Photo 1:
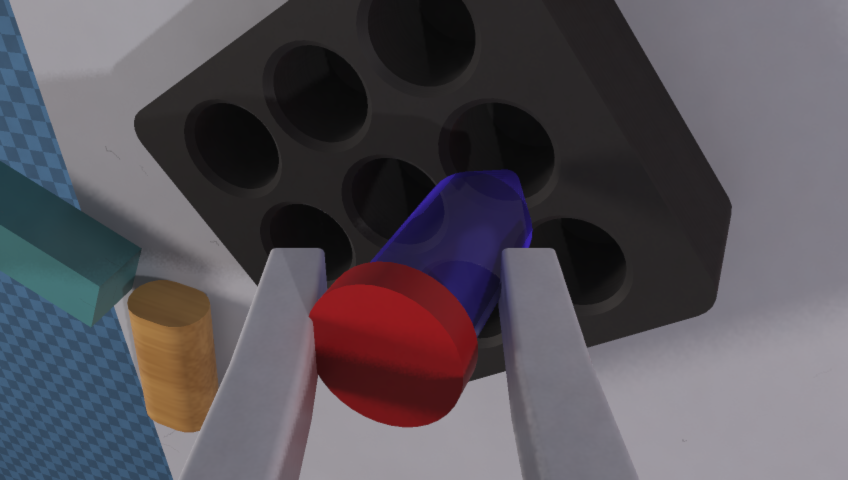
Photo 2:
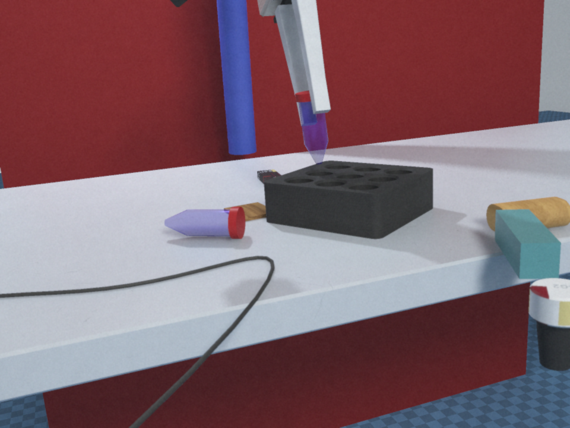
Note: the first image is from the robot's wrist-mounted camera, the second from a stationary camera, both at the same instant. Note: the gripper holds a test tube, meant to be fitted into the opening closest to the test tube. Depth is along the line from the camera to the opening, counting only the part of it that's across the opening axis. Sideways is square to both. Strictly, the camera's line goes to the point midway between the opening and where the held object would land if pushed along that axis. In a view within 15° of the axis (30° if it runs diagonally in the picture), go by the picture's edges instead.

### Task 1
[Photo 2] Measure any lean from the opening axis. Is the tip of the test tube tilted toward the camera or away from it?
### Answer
away
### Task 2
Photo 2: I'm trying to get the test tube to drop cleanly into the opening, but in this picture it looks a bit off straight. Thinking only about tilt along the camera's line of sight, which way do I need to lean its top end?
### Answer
Away from the camera
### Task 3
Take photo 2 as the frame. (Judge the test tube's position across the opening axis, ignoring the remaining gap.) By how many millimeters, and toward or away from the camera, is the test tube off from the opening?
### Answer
4.8 mm away from the camera.
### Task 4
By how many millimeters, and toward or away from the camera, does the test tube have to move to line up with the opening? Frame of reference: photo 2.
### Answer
4.8 mm toward the camera.
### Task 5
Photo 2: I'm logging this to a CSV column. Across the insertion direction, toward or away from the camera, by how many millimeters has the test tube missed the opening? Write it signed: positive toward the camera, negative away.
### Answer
-4.8
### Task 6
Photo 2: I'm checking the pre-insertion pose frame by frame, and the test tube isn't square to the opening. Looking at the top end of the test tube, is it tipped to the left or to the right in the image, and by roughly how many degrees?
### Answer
To the left, about 4.6°
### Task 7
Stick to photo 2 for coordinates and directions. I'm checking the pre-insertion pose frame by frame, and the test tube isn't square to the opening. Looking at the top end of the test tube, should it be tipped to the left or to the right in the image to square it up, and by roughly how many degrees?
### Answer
To the right, about 4.6°
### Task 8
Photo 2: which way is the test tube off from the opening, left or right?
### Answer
left
